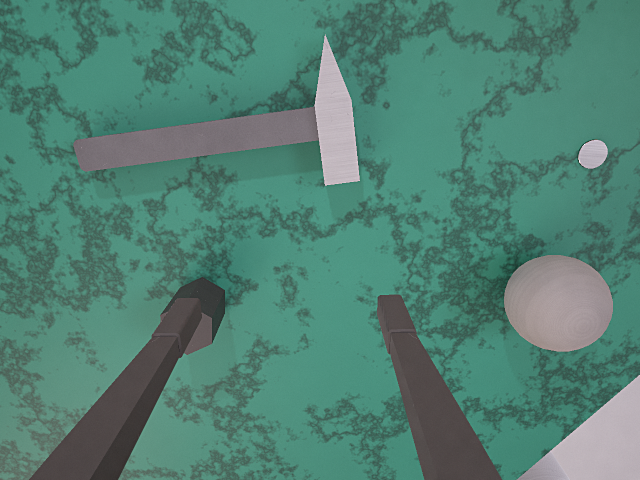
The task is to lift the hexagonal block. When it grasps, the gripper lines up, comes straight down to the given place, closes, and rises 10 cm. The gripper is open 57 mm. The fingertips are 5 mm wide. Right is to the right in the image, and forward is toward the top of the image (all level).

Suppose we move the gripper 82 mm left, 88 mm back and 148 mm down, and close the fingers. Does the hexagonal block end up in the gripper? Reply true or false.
true
